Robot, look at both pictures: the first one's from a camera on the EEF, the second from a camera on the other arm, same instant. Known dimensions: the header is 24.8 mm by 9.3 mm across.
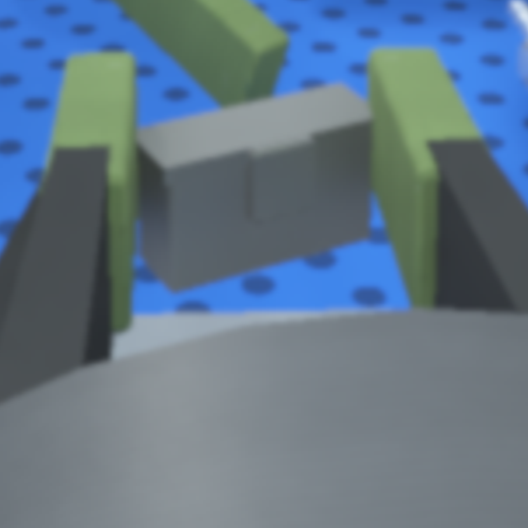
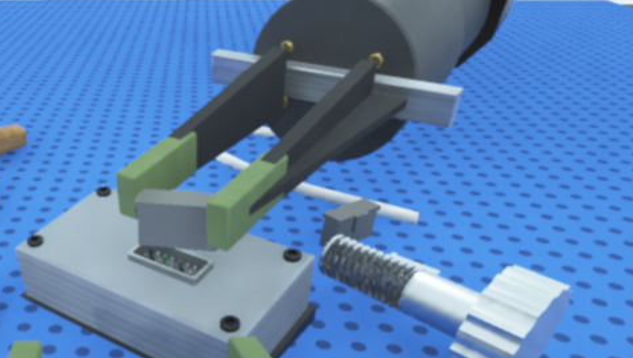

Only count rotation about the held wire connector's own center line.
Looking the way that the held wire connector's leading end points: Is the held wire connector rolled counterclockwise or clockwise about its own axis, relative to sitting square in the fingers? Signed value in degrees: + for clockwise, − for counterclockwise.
-25
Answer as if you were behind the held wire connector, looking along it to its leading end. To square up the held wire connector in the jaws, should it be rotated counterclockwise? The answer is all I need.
no
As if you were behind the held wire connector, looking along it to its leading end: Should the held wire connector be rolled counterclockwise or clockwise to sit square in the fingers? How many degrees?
25° clockwise
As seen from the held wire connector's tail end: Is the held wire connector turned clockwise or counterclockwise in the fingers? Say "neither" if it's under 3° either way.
counterclockwise
